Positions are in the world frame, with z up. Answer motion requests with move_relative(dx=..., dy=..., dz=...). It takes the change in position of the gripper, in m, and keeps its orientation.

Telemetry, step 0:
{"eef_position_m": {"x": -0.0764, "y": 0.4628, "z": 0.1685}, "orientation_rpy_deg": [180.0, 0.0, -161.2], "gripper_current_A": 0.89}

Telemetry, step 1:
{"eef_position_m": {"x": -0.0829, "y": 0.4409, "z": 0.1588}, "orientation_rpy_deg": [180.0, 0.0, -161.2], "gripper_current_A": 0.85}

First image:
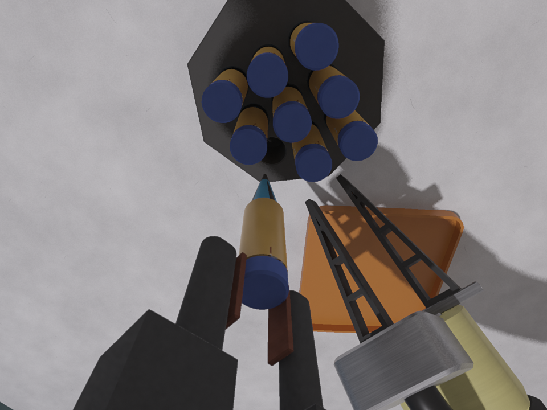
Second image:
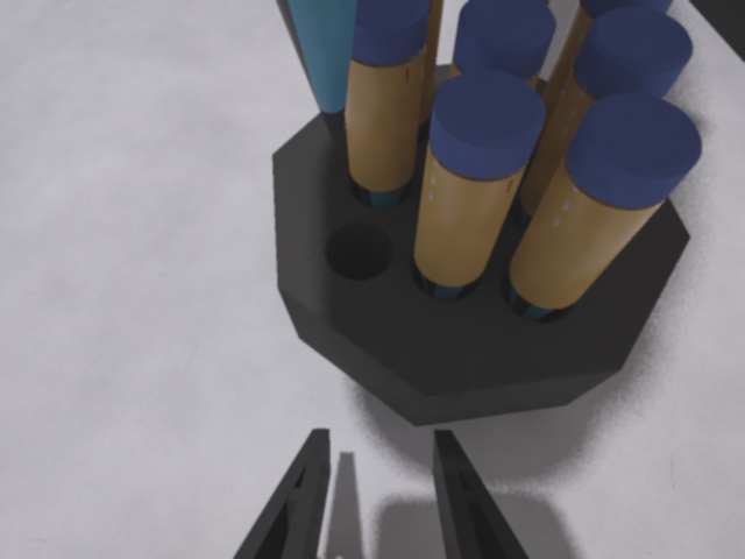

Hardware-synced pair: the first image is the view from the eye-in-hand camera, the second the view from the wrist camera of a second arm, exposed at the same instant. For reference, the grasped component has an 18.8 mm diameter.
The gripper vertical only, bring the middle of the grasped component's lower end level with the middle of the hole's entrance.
move_relative(dx=0.0000, dy=0.0000, dz=-0.0388)
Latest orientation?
[180.0, 0.0, -161.2]
